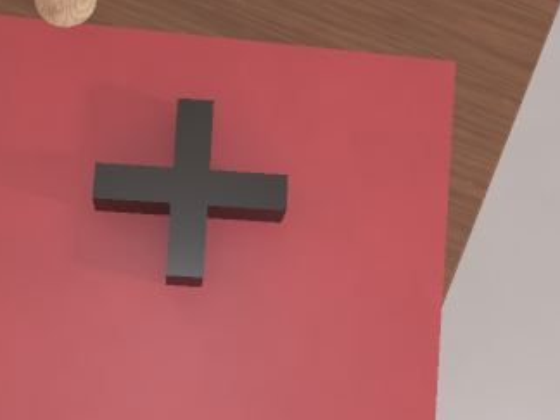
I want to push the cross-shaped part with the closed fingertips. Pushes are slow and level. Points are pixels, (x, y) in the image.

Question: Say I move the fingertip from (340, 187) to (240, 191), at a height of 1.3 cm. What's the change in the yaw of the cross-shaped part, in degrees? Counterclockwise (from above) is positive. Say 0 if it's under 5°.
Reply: 0

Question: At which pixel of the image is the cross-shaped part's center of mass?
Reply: (189, 193)

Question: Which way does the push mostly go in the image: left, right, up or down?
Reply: left
